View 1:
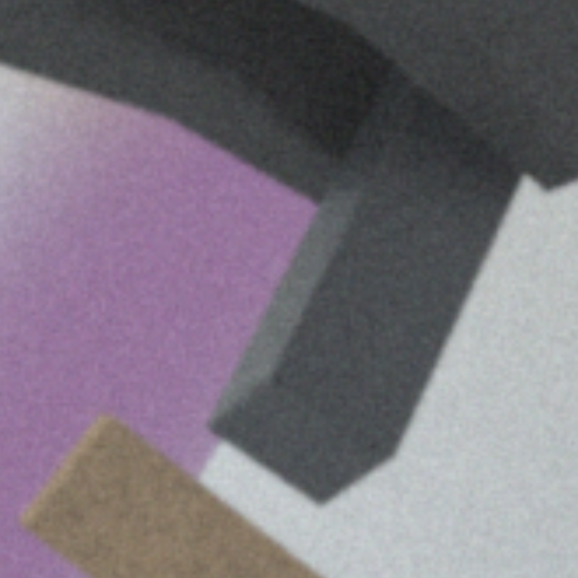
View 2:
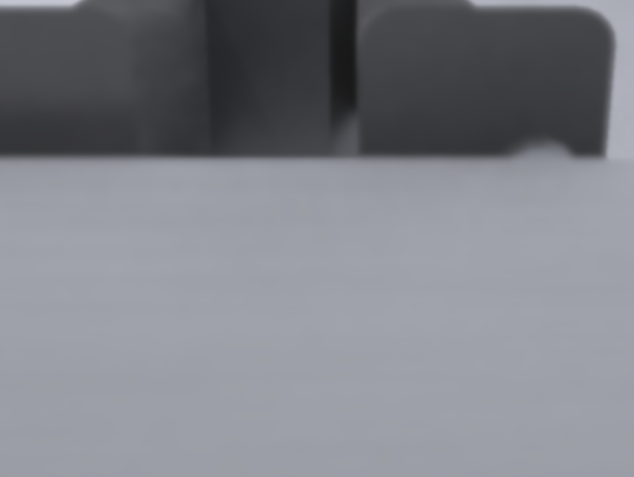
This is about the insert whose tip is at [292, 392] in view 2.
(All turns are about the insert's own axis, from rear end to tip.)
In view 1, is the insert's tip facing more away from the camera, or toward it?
toward
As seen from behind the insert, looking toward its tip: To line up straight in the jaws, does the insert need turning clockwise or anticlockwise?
anticlockwise
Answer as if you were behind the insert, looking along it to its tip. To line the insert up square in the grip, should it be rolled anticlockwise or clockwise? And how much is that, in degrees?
13° anticlockwise
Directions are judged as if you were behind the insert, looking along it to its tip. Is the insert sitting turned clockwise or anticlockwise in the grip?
clockwise
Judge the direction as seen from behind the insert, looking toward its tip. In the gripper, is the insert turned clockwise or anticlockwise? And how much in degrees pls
13° clockwise
